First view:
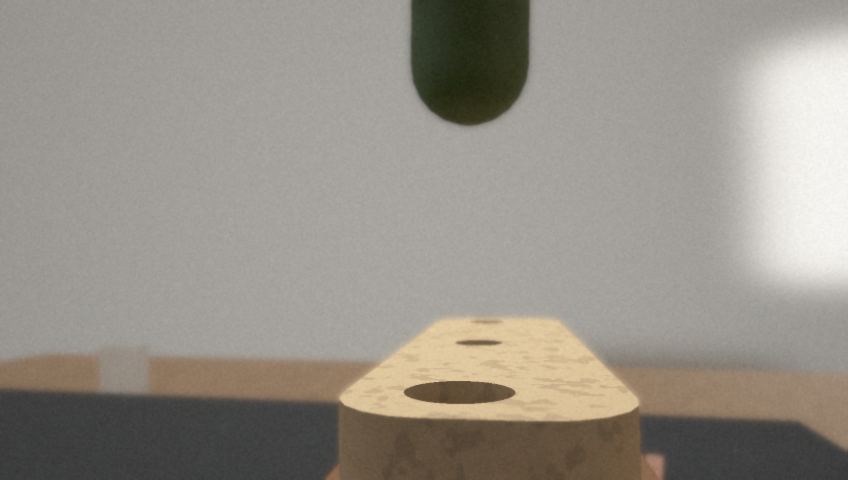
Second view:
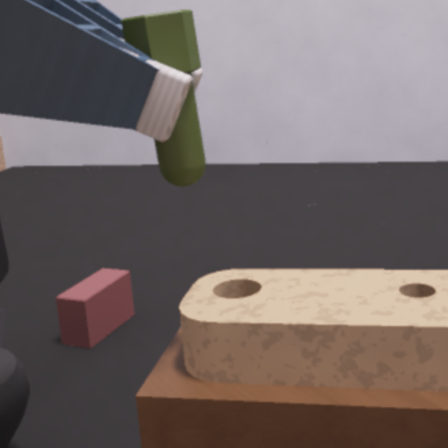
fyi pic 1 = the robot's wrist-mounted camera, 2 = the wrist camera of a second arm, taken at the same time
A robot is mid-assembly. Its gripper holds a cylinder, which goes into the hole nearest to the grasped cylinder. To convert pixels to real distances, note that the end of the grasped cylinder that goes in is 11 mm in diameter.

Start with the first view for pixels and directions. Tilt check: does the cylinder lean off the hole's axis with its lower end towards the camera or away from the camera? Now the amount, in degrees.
Away, 4°

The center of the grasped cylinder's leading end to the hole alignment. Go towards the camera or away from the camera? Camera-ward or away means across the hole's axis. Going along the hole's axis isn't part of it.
Away

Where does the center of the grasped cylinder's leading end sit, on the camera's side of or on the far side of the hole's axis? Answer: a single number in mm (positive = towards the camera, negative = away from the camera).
9.9

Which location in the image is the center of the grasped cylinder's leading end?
[469, 124]

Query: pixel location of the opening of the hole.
[459, 391]

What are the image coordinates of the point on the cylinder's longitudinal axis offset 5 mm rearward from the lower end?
[469, 69]

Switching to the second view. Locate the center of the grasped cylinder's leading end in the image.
[186, 185]

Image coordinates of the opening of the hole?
[237, 288]

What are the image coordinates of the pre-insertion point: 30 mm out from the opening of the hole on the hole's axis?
[227, 167]

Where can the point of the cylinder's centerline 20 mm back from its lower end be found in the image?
[171, 101]

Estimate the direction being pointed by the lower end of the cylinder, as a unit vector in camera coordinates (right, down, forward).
[0.14, 0.97, 0.20]

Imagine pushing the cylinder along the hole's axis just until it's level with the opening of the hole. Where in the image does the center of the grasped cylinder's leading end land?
[195, 291]

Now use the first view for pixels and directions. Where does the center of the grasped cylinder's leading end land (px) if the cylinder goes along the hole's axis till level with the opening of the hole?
[473, 414]
